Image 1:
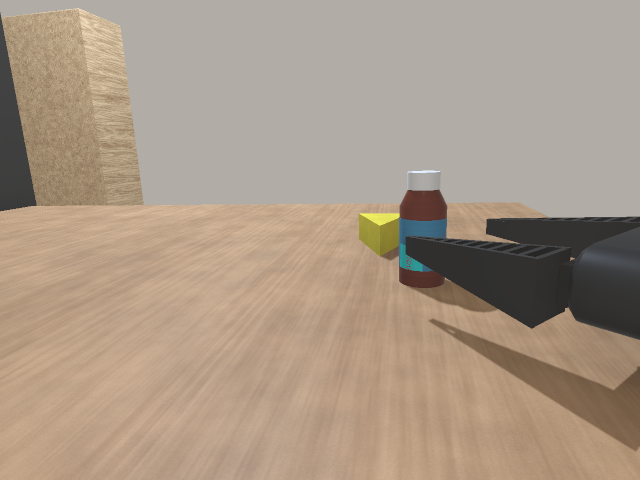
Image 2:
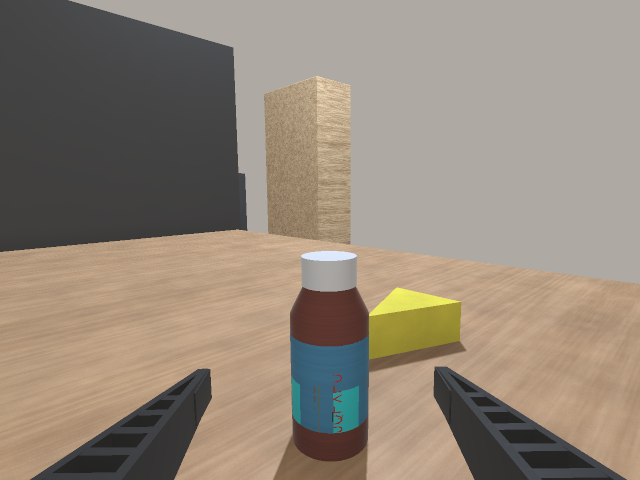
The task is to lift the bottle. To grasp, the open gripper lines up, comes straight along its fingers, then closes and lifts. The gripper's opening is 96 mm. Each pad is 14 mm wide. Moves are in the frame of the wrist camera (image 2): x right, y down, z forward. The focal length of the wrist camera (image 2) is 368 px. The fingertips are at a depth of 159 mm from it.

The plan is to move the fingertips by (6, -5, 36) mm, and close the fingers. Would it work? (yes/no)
yes
